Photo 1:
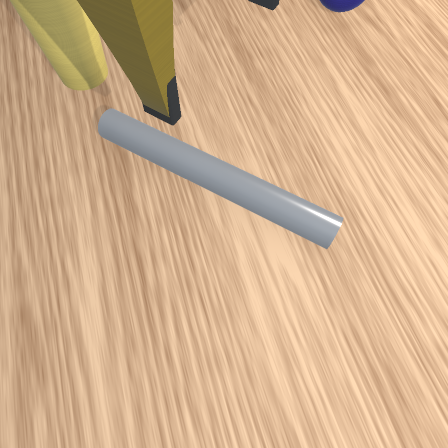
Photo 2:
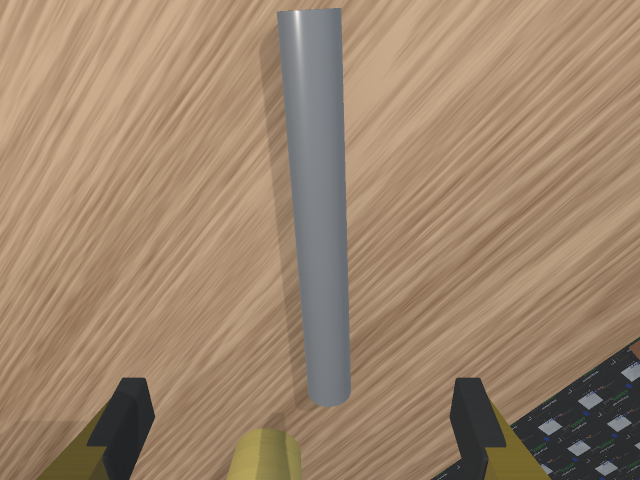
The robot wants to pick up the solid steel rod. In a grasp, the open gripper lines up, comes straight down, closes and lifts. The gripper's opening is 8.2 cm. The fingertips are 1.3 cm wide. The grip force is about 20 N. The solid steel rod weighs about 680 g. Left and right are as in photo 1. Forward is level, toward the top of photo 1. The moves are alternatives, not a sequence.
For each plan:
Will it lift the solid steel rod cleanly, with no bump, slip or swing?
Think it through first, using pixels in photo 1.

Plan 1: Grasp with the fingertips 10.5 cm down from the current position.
Open fingertips: (187, 216) and (245, 138)
Their height above the table: 0.7 cm
Way in: clear.
The fingers overlap it by 1.7 cm from their tips.
Width at the pads: 2.4 cm
Once gripped, the pads press on it head-on.
Weight: about 680 g
Center of mass: (213, 174), 0.2 cm horizontally from the middle of where it's gripped
The pads can hold that.
Answer: Yes.

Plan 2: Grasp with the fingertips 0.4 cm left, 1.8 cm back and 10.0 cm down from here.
Open fingertips: (180, 236) and (241, 152)
Their height above the table: 1.2 cm
Way in: clear.
The fingers overlap it by 1.3 cm from their tips.
Width at the pads: 2.3 cm
Once gripped, the pads press on it head-on.
Weight: about 680 g
Center of mass: (213, 174), 0.8 cm horizontally from the middle of where it's gripped
The pads can hold that.
Answer: Yes.

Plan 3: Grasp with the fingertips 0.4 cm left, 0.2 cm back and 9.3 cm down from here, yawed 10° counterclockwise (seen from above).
Open fingertips: (190, 215) and (233, 125)
Their height above the table: 1.9 cm
Way in: clear.
The fingers overlap it by 0.5 cm from their tips.
They meet a corner or a slope.
That's too steep for friction to hold.
Answer: No.

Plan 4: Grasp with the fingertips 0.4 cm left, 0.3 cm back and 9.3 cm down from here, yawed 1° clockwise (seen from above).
Open fingertips: (179, 211) and (242, 130)
Their height above the table: 1.9 cm
Way in: clear.
The fingers overlap it by 0.5 cm from their tips.
They meet a corner or a slope.
That's too steep for friction to hold.
Answer: No.

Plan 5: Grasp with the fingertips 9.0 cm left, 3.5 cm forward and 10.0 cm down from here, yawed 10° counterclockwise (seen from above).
Open fingertips: (75, 173) and (128, 96)
Their height above the table: 1.2 cm
Way in: clear.
The fingers overlap it by 1.2 cm from their tips.
Width at the pads: 2.4 cm
Once gripped, the pads press on it about 5° from head-on.
Weight: about 680 g
Center of mass: (213, 174), 9.4 cm horizontally from the middle of where it's gripped
That's more twist than the pads can resist.
Answer: No.

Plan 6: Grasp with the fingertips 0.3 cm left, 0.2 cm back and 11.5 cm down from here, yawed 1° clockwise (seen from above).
Open fingertips: (183, 224) and (241, 148)
Their height above the table: -0.4 cm
Way in: a finger hits the table at (249, 149).
Answer: No.
